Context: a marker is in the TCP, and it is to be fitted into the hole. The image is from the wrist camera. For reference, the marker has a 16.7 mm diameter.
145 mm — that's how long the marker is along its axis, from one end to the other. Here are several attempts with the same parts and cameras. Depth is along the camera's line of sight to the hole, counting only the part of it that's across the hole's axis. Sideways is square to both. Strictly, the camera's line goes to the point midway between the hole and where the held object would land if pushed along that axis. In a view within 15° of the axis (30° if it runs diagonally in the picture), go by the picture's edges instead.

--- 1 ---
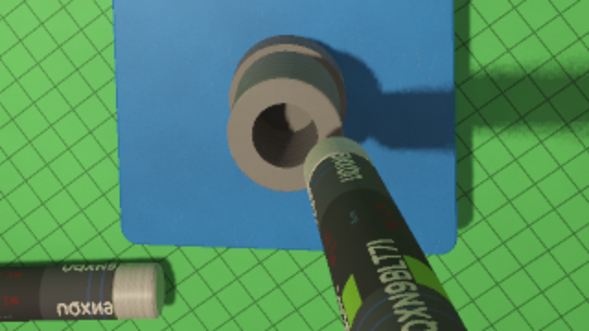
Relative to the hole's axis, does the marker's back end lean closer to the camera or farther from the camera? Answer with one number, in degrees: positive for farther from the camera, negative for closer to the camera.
-7
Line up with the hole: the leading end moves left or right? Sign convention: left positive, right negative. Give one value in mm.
13.1
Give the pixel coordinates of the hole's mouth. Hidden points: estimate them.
(284, 135)

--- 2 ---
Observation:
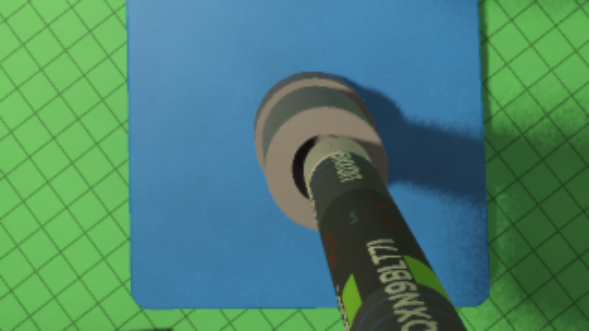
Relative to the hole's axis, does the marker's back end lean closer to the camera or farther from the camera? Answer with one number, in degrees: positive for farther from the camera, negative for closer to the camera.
0
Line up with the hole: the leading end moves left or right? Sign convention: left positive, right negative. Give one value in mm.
2.4
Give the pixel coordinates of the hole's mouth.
(326, 169)

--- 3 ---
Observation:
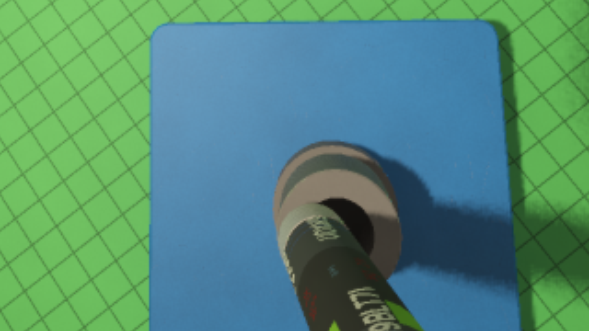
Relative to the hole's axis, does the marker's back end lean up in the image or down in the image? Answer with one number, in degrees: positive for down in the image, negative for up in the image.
0
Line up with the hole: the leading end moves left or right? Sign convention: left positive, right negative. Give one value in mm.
-6.4
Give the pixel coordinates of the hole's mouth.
(338, 234)

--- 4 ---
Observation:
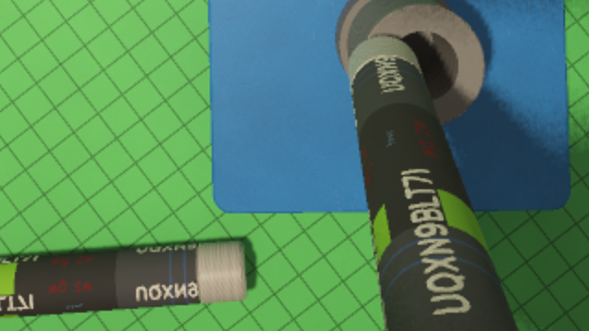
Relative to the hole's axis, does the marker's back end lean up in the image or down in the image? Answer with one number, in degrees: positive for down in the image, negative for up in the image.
9
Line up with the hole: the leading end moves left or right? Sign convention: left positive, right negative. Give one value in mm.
-10.3
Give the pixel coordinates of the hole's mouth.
(423, 66)

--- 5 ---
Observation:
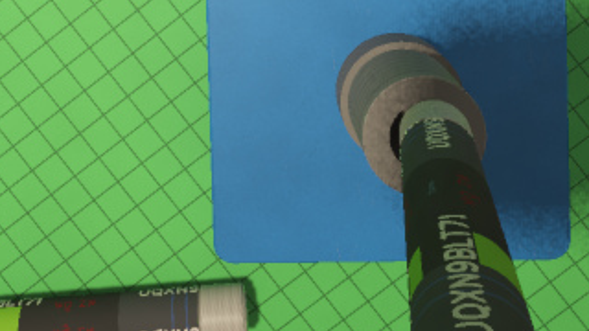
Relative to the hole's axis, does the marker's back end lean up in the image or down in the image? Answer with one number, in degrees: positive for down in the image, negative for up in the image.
-1
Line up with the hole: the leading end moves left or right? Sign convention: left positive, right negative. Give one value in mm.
2.0
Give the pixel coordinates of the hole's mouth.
(424, 137)

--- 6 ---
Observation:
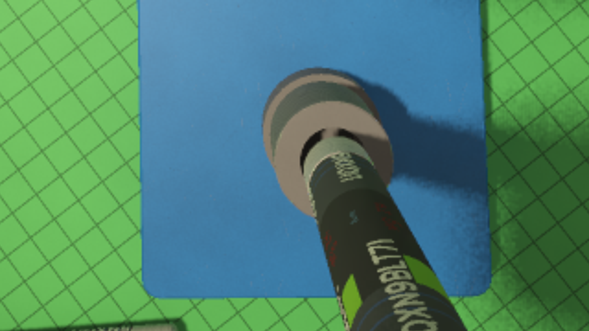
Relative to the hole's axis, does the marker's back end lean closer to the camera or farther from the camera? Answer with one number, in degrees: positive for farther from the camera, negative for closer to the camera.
0
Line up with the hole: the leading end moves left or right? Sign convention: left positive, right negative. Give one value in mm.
0.0
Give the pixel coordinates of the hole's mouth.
(334, 161)

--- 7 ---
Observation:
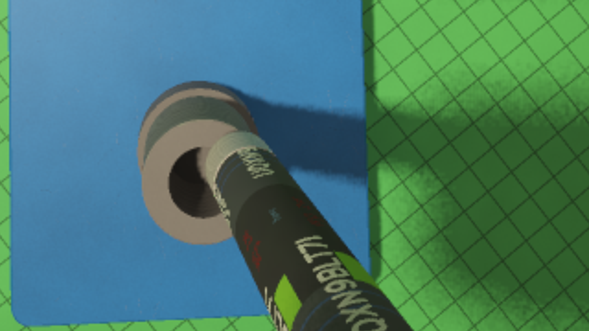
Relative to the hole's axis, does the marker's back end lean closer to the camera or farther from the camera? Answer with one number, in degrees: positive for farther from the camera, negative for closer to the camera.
2
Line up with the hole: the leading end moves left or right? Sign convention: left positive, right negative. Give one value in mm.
9.1
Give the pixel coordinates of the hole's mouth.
(203, 182)

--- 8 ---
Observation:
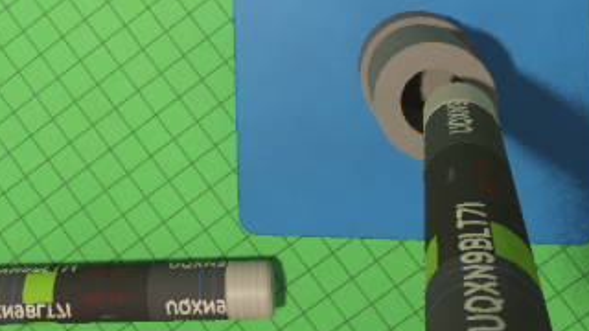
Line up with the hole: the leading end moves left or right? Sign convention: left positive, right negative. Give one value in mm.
3.4
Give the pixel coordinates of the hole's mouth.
(435, 103)
